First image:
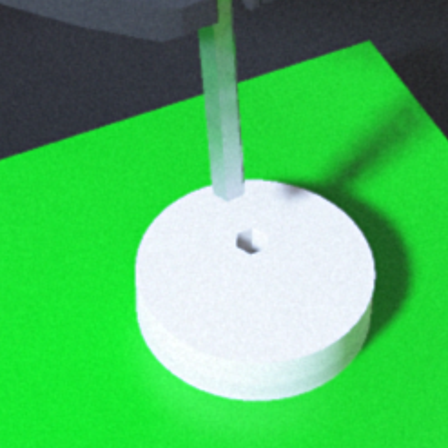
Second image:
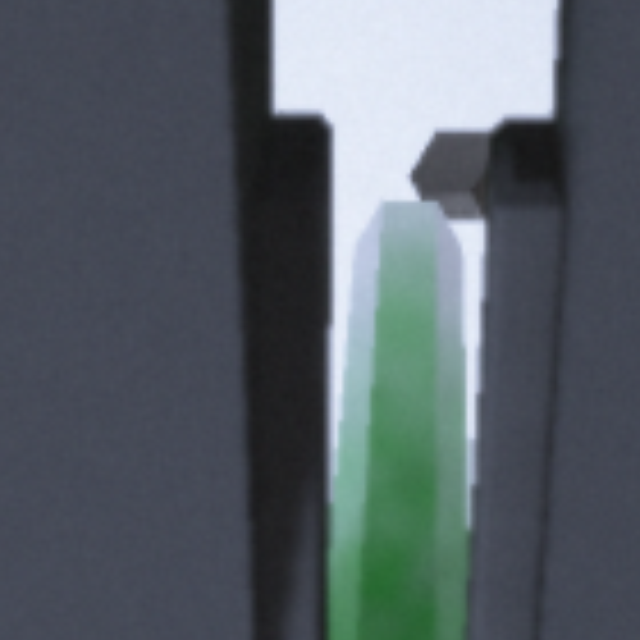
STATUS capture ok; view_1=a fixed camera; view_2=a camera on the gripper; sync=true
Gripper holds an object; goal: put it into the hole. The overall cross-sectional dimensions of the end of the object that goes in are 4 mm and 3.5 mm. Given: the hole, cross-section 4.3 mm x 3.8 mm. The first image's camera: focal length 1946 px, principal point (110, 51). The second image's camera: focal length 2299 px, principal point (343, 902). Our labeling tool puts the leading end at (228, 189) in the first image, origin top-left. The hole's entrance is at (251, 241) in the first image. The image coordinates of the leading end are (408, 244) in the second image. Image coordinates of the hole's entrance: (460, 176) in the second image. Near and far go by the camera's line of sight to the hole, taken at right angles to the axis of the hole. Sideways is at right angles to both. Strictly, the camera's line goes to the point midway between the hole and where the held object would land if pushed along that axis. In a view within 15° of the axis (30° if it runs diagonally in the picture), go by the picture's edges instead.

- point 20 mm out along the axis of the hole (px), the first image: (256, 123)
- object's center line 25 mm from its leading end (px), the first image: (217, 47)
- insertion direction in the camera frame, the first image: [0.02, 0.73, 0.69]
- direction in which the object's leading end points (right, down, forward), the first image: [0.09, 0.65, 0.75]
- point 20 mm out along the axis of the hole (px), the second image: (527, 331)
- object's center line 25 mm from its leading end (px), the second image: (399, 553)
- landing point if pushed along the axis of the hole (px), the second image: (384, 172)
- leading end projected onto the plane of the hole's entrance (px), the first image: (227, 248)
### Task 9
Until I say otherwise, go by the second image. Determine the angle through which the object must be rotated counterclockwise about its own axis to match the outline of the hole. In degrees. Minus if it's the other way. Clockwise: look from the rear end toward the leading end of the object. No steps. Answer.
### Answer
0
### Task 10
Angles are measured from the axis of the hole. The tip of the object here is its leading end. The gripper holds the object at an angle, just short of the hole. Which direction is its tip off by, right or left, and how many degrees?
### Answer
Right, 7 degrees
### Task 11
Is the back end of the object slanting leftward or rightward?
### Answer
It slants leftward.
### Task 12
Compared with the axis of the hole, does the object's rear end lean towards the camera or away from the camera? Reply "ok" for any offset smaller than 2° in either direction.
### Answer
ok
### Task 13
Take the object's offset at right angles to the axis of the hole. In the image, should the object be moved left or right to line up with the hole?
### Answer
Right
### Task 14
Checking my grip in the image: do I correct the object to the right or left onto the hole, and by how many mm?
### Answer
Right, 2.8 mm
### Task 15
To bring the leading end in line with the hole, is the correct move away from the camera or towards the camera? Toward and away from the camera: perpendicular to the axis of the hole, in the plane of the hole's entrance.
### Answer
away
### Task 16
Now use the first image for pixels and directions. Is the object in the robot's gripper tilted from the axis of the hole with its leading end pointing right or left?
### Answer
right
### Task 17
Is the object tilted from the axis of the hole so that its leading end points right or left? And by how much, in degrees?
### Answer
right, 4°
